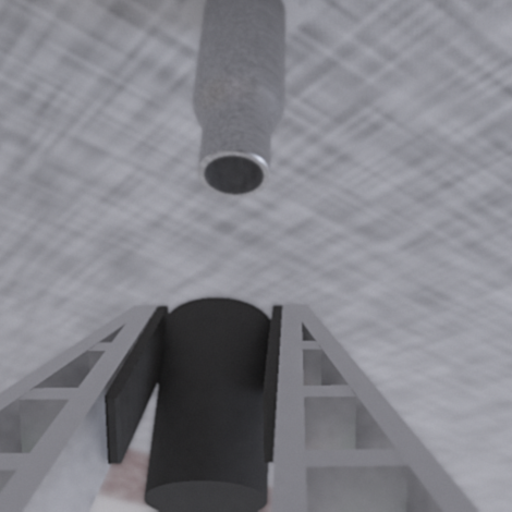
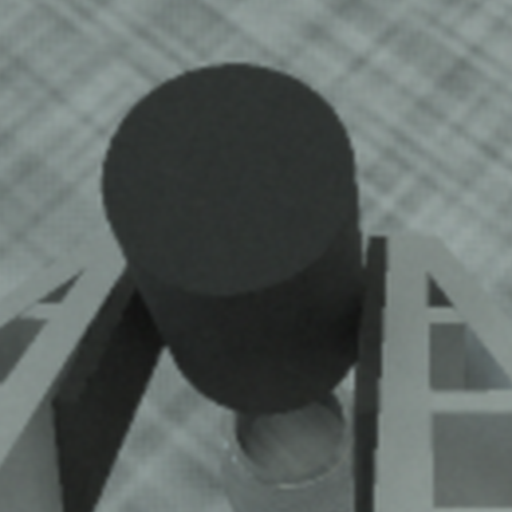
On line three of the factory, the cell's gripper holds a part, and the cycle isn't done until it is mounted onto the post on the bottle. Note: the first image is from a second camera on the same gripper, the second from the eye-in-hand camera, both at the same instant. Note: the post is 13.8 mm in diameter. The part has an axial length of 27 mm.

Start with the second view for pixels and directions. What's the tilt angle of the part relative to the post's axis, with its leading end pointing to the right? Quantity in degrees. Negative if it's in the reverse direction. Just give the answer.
0
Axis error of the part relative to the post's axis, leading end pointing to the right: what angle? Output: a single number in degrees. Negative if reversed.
0
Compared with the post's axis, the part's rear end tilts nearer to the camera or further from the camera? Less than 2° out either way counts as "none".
none
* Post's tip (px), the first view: (234, 175)
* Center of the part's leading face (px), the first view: (219, 323)
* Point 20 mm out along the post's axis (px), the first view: (228, 264)
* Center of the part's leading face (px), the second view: (266, 318)
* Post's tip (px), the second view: (288, 422)
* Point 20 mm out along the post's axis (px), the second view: (270, 361)
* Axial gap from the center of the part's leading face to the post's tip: 31 mm
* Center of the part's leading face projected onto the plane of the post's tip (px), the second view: (296, 422)
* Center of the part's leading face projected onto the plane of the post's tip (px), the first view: (230, 175)
